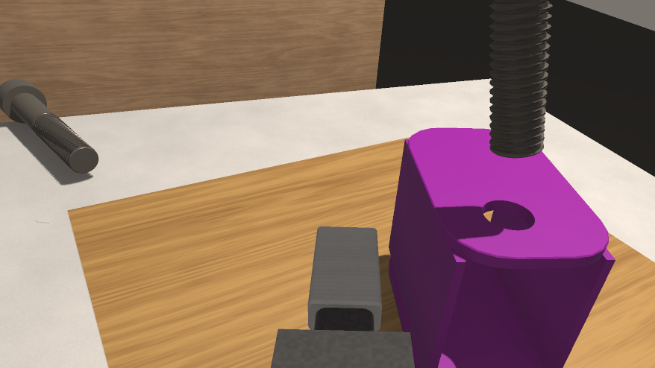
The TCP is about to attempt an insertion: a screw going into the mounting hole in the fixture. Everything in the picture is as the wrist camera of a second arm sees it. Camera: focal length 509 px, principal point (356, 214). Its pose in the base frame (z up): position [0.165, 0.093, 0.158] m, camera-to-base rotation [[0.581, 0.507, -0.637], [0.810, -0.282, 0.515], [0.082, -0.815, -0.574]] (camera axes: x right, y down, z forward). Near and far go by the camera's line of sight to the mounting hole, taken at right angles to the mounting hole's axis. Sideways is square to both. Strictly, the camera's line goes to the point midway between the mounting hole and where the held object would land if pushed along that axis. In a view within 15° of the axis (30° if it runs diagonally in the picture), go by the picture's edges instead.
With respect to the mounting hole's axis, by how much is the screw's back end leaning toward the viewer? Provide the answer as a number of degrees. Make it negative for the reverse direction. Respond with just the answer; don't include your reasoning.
-2
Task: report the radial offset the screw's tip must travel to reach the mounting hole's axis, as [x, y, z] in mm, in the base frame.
[2.7, 2.2, 0.0]
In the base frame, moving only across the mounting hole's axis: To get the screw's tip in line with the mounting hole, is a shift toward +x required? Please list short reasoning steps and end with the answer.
Move to the right ≈ 3.5 mm, along [0.85, 0.53, 0.00]
Move away from the viewer ≈ 0.4 mm, along [-0.53, 0.85, 0.00]
x: 3.5 × 0.85 + 0.4 × -0.53 = 2.8 mm
=> yes
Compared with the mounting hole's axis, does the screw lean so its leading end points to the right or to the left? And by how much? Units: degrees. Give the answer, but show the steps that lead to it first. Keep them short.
Leading end at (516, 148)
30 mm back along its center line: (519, 45)
If it were straight, that would be at (545, 48)
The difference has a component of 26.4 px to the left
At about 3.84 px/mm, that's 26.4 / 3.84 = 6.9 mm
Its back end leans asin(6.9 / 30) = 13° that way, so its leading end points to the right
=> right, 13°
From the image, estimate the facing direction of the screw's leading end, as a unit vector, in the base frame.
[0.21, 0.10, -0.97]
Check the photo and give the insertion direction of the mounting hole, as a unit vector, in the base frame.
[0.00, 0.00, -1.00]
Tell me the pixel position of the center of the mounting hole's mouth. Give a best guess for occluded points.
(508, 214)
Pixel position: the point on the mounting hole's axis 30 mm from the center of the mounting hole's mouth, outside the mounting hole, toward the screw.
(534, 130)
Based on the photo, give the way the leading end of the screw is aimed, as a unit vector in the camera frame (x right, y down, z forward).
[0.12, 0.87, 0.47]
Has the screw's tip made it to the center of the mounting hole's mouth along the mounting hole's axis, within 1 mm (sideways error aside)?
no
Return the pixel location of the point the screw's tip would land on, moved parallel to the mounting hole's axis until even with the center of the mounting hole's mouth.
(497, 212)
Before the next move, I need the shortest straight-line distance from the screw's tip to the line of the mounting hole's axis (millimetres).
3.5 mm
